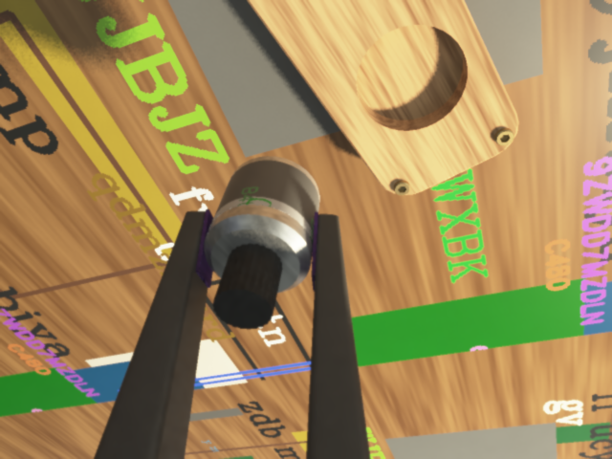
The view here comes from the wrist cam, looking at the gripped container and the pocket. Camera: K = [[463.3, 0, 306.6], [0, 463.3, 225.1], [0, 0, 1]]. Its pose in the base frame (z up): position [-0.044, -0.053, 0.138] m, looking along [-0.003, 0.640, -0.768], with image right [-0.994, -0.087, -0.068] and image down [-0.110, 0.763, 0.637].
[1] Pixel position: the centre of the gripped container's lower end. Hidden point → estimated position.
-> (275, 191)

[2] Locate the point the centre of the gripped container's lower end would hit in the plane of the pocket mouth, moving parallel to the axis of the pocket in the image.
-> (288, 129)

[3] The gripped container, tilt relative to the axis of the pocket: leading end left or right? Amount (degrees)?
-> right, 2.0°

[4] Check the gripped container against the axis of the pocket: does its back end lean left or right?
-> left

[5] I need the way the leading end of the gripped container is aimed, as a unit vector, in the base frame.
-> [-0.04, 0.01, -1.00]

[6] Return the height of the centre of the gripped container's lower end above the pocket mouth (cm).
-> 3.19 cm

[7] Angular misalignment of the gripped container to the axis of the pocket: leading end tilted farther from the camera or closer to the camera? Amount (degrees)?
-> farther, 0.6°

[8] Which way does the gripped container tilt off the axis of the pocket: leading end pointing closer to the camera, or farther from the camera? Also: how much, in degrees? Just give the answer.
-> farther, 0.6°

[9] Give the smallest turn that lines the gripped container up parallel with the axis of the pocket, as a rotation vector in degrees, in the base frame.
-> [0, -2, 0]

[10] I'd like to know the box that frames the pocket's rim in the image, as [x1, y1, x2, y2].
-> [356, 24, 467, 130]

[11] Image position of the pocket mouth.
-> (411, 81)

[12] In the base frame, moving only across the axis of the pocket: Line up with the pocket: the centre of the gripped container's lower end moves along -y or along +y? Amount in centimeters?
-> -y, 1.82 cm

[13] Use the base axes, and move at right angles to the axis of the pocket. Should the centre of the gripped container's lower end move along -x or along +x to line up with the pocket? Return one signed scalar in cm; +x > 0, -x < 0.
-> -3.24

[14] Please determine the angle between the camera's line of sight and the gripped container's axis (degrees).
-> 36.2°

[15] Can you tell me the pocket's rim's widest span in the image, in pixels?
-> 115 px

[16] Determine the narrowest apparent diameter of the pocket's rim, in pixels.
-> 101 px

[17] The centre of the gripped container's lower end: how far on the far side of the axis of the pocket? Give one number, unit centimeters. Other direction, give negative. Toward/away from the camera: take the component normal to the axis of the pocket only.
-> 1.36

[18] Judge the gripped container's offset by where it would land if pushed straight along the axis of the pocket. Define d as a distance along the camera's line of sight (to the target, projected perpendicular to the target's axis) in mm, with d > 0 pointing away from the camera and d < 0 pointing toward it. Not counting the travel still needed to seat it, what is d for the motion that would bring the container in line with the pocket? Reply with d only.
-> -13.6

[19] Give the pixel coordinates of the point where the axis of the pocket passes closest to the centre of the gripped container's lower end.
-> (426, 139)

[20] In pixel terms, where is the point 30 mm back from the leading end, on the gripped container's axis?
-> (250, 280)

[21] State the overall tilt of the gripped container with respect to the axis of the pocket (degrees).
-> 2.1°
